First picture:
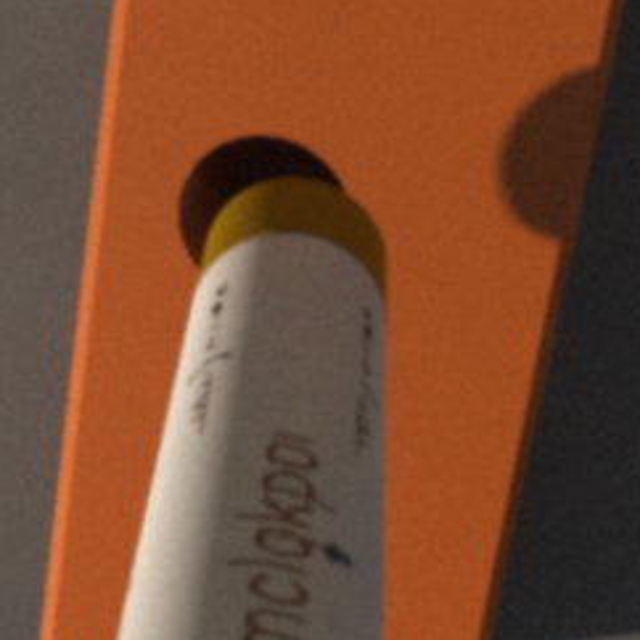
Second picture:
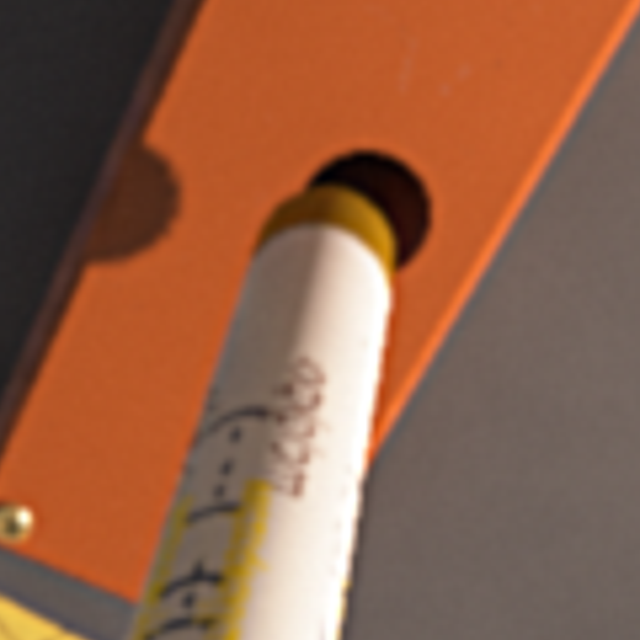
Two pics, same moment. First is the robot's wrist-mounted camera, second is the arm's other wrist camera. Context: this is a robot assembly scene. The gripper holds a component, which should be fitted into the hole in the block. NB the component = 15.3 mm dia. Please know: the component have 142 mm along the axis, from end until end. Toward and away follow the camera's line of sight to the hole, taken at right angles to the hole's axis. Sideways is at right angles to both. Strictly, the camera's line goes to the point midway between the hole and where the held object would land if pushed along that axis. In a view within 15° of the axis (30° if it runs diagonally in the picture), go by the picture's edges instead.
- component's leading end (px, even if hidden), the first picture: [297, 259]
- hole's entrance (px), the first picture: [265, 220]
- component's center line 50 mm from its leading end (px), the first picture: [264, 543]
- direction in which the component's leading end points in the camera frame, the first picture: [-0.11, -0.46, 0.88]
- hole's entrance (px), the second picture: [364, 216]
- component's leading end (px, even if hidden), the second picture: [324, 253]
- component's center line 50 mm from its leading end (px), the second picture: [280, 439]
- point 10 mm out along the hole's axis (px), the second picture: [362, 253]
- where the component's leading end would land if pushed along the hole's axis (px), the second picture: [327, 207]
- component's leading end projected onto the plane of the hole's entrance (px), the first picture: [313, 219]
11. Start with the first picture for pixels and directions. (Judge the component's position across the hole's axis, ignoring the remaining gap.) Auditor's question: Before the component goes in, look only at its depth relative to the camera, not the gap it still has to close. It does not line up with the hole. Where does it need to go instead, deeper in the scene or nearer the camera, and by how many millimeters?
Deeper in the scene, 2 mm
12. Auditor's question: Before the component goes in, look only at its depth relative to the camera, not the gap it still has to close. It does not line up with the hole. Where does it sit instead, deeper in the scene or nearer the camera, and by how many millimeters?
Nearer the camera, 2 mm
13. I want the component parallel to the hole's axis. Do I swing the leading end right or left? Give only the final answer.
right
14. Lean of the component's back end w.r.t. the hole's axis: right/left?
right
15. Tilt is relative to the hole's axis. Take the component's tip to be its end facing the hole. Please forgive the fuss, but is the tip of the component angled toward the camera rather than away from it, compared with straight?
Yes
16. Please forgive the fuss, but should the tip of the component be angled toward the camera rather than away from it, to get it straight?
No
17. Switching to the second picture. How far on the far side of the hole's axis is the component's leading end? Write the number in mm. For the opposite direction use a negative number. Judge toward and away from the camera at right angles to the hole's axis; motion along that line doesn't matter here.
-1
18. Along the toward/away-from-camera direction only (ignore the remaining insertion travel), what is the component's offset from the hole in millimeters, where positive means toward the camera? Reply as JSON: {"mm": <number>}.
{"mm": 1}
